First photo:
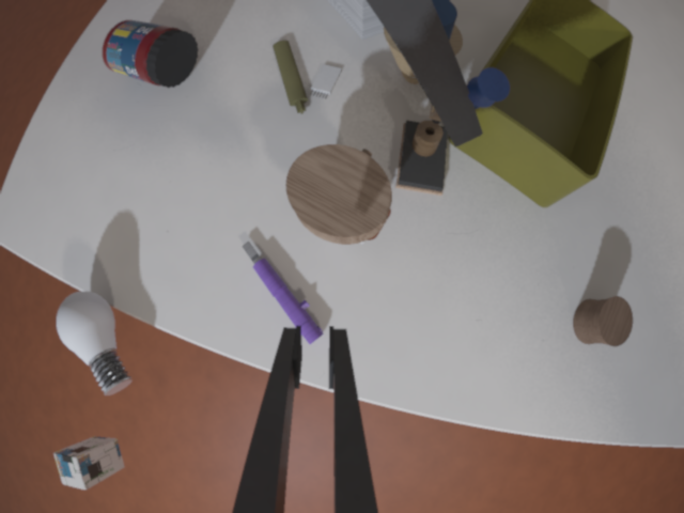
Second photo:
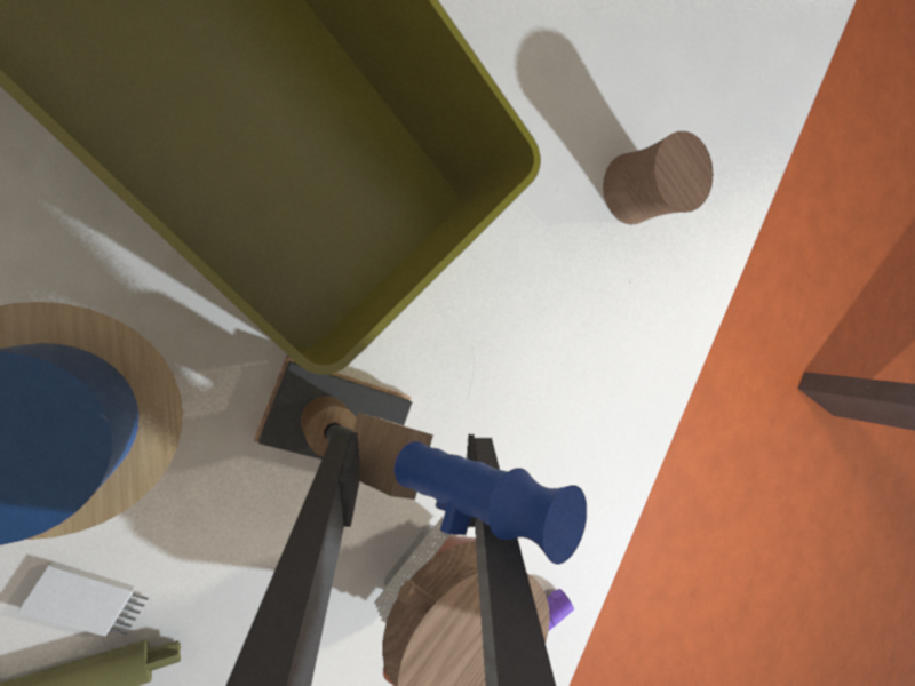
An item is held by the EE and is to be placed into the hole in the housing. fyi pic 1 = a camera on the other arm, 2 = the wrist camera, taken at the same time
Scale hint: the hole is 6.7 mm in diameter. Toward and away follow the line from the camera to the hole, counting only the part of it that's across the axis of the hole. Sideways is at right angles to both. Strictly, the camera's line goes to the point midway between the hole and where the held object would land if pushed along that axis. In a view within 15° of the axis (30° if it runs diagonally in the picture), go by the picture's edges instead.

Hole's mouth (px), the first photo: (430, 131)
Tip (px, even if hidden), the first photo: (436, 119)
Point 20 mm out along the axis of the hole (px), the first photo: (436, 115)
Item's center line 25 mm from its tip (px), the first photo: (448, 111)
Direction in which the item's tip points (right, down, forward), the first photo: [-0.04, -0.21, 0.98]
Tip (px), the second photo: (334, 434)
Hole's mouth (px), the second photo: (333, 432)
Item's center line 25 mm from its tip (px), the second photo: (380, 451)
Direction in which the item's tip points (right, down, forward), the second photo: [-0.69, -0.06, 0.72]
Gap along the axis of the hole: 0.012 m
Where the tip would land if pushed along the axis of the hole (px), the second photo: (328, 425)
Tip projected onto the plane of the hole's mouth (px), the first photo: (432, 128)
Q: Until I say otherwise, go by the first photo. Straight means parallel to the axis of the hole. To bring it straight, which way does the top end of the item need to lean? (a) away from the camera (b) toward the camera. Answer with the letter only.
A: a
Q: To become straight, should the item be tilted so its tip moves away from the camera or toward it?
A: It should be tilted so its tip moves toward the camera.
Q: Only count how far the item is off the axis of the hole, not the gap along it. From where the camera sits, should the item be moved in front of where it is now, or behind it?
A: in front
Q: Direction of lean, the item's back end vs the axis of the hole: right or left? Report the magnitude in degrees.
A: 11.3° right
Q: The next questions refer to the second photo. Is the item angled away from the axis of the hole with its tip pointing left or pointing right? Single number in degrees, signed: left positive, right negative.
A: 21.0
